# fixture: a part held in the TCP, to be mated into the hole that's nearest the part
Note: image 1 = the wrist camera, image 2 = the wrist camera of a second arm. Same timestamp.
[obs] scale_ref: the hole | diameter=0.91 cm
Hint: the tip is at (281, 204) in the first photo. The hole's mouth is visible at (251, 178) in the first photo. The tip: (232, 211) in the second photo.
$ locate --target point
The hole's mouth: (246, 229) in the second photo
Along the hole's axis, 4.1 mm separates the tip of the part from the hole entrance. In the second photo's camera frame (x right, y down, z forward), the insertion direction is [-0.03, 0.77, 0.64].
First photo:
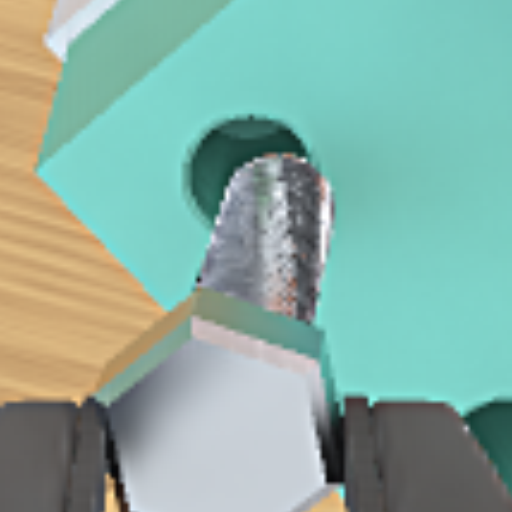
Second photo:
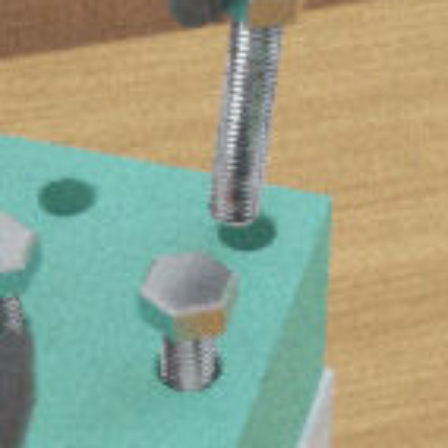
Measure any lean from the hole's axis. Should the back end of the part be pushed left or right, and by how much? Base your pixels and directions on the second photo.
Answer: Left, 5°
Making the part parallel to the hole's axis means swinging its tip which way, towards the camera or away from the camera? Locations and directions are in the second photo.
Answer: Away
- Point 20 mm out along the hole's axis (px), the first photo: (254, 267)
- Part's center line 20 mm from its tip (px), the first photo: (255, 297)
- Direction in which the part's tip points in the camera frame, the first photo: [0.10, -0.29, 0.95]
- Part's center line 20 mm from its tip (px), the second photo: (246, 105)
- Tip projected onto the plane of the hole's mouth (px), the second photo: (232, 231)
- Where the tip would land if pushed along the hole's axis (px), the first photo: (279, 187)
